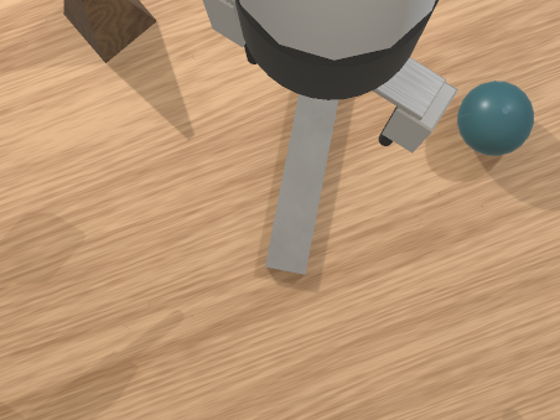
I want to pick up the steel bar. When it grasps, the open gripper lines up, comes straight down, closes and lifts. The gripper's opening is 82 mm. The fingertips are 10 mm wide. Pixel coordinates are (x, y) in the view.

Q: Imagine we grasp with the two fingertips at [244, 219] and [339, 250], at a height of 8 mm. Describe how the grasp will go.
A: It swings in the fingers, since they grip too far from its center of mass.
